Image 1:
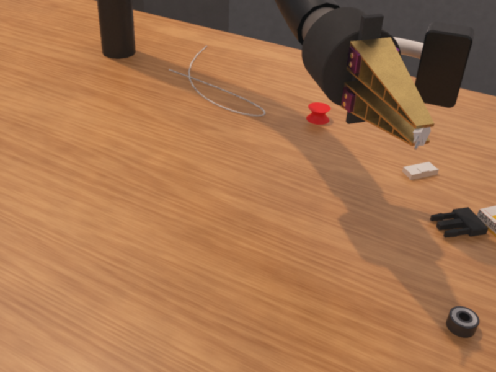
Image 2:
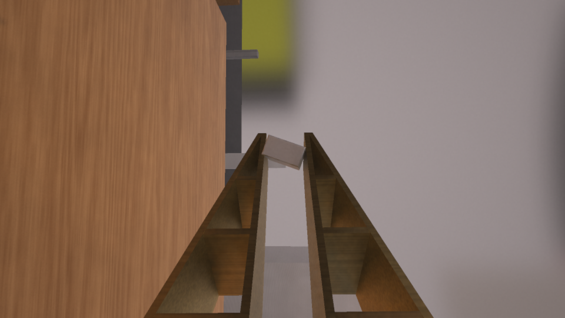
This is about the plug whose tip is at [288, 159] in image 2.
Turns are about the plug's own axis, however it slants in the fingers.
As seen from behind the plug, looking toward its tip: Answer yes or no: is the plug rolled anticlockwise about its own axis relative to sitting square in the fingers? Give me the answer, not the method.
no
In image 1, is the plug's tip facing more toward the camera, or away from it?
toward
